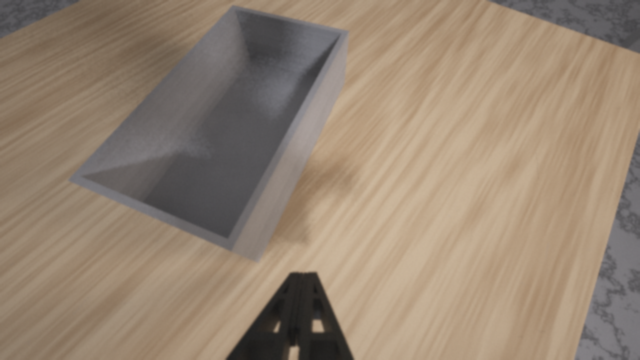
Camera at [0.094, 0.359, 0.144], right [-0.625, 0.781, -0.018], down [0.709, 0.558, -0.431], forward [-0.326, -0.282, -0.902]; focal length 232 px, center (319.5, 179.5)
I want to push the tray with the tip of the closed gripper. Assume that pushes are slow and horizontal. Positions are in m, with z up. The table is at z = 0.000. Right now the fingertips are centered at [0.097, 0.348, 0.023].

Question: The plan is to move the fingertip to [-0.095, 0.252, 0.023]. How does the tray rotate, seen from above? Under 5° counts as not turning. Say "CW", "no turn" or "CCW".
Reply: no turn

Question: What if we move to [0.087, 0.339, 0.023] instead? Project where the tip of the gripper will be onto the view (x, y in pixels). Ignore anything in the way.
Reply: [303, 251]

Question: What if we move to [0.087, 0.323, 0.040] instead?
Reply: [272, 221]
